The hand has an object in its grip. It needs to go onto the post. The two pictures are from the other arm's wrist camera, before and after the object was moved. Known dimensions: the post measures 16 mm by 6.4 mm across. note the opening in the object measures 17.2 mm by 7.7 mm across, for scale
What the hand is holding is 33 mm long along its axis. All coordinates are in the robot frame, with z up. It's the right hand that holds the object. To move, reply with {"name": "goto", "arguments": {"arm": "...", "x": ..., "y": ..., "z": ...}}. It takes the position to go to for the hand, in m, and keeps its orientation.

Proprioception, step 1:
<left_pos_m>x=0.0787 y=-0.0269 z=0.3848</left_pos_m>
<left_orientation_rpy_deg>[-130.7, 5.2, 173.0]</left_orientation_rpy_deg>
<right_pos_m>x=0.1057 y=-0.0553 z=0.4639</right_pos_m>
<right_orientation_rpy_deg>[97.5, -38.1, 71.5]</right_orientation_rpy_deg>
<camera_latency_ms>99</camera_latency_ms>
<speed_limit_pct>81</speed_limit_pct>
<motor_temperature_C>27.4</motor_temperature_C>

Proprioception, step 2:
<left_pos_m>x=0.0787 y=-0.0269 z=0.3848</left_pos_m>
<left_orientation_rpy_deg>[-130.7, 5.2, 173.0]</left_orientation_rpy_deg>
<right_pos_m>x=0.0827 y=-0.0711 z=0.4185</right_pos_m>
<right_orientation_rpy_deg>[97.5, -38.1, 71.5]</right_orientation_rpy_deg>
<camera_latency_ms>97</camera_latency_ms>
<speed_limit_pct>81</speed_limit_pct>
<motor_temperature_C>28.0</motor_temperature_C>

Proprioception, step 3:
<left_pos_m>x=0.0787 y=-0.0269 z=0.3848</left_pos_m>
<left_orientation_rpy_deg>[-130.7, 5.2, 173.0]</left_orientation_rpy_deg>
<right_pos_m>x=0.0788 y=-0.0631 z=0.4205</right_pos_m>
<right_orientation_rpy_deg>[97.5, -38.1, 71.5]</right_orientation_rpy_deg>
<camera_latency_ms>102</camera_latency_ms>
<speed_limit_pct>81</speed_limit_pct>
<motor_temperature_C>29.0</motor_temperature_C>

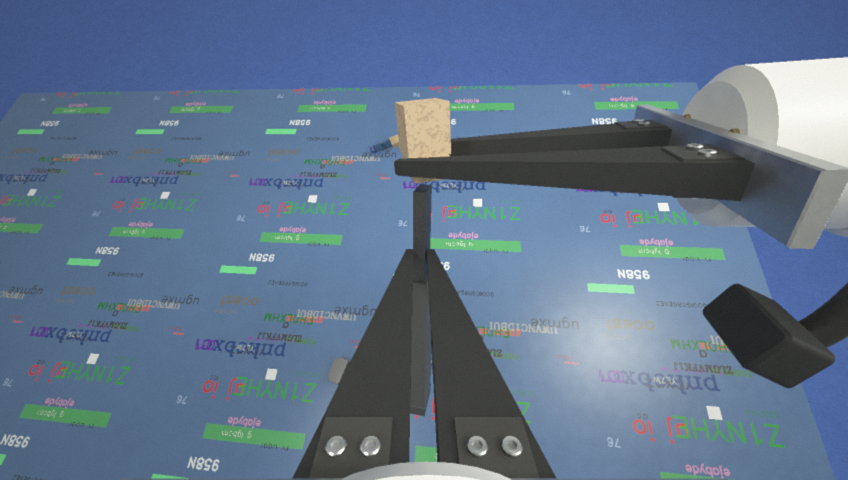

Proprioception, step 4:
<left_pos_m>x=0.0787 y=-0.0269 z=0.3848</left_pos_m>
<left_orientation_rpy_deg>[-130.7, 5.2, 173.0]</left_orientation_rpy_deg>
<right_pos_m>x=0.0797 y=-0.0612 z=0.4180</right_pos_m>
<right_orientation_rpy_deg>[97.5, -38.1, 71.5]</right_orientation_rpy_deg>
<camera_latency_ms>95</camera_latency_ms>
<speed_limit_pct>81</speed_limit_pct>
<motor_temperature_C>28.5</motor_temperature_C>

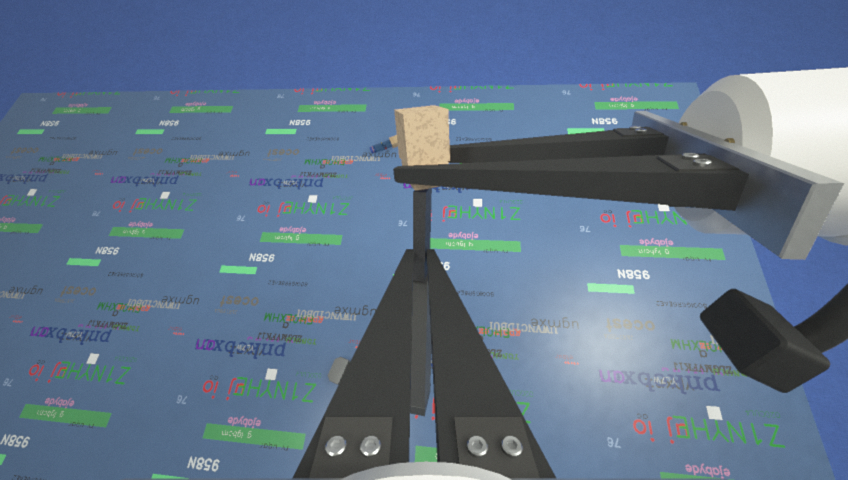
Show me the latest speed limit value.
81%
